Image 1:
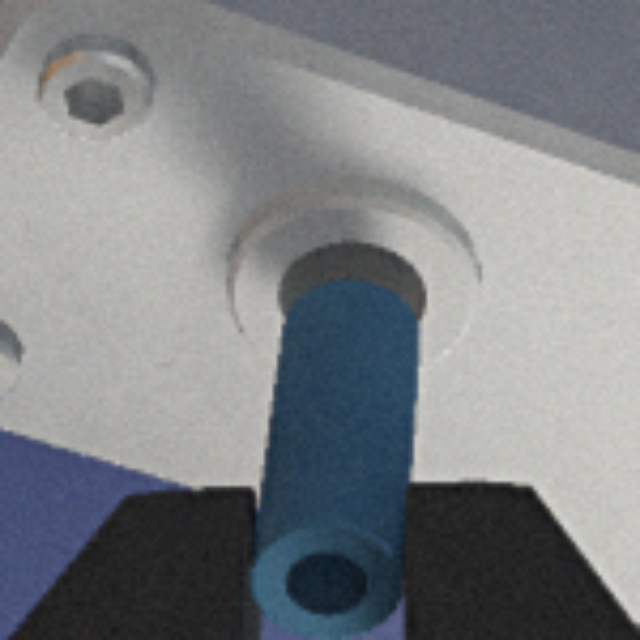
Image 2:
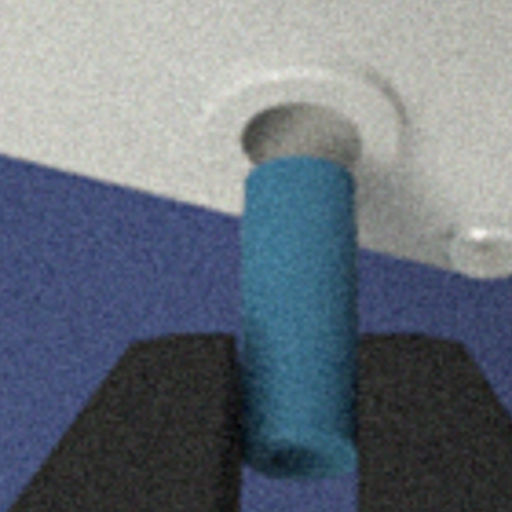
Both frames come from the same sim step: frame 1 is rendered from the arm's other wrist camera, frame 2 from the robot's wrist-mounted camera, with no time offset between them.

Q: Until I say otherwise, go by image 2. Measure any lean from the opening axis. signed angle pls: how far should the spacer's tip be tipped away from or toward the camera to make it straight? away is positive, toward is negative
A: +5°
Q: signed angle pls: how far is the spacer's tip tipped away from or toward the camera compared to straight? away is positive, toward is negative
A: -5°
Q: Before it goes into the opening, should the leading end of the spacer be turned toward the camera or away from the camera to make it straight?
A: away
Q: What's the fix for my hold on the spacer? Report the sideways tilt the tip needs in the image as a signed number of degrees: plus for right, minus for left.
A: 2°
